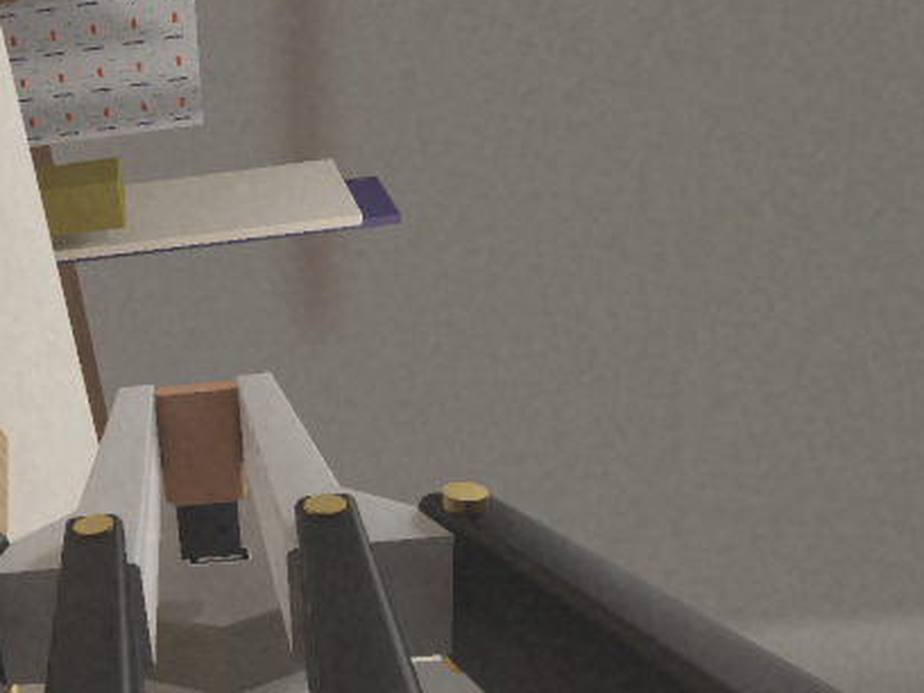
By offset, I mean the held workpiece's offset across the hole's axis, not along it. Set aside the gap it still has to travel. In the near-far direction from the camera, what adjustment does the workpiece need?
Move it farther from the camera.

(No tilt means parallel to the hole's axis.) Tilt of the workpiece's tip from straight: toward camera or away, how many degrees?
Toward, 6°

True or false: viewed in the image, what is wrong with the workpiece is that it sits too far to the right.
False

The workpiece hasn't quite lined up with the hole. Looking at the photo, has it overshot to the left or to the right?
It has overshot to the left.

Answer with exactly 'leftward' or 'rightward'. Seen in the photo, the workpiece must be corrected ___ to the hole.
rightward
